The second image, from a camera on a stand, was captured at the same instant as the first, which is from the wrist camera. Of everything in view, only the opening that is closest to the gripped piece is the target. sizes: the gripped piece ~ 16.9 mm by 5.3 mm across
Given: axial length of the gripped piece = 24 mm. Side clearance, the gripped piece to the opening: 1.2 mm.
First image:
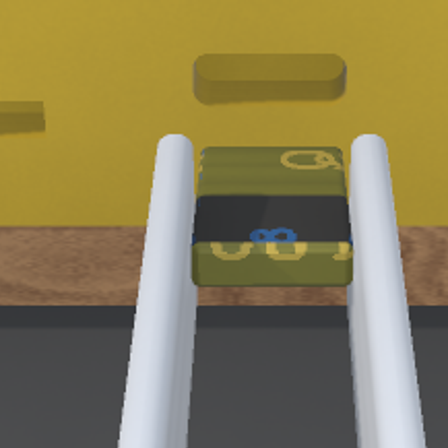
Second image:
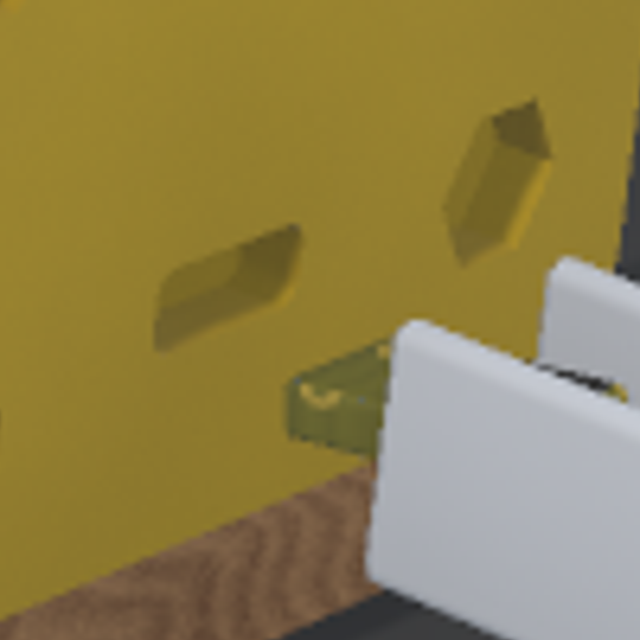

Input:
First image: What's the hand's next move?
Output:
Swing the gripped piece's back end 8° away from the camera, pivoting on its leading end. Move the gripped piece 4.2 mm towards the camera. Then slide it straight in.
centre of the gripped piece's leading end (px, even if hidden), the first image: (271, 163)
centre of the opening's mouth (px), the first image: (269, 80)
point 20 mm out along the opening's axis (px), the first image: (269, 171)
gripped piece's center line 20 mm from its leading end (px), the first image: (272, 249)
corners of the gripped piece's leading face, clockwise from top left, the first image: (207, 150), (335, 149), (334, 177), (208, 177)
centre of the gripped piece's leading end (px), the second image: (340, 381)
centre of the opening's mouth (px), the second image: (229, 288)
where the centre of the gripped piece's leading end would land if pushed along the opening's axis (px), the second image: (225, 333)
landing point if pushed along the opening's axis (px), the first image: (271, 108)
